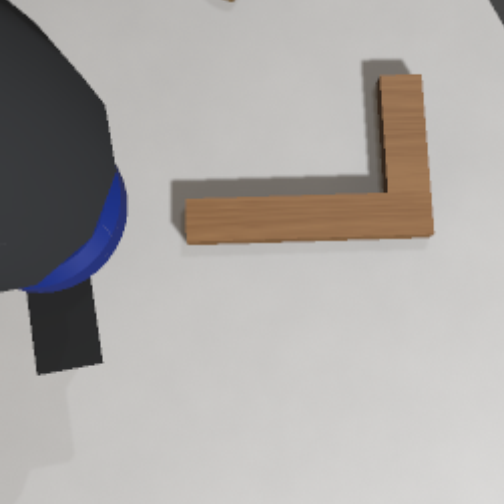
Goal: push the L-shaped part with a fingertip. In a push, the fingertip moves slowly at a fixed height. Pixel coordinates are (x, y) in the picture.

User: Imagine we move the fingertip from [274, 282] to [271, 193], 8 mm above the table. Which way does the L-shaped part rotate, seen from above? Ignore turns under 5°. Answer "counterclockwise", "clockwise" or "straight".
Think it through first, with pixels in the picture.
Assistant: In the picture, it goes mostly up.
The center of mass is at [340, 190].
The push's line passes left of the center of mass.
Pushing up, left of the center of mass, turns it clockwise.
Answer: clockwise
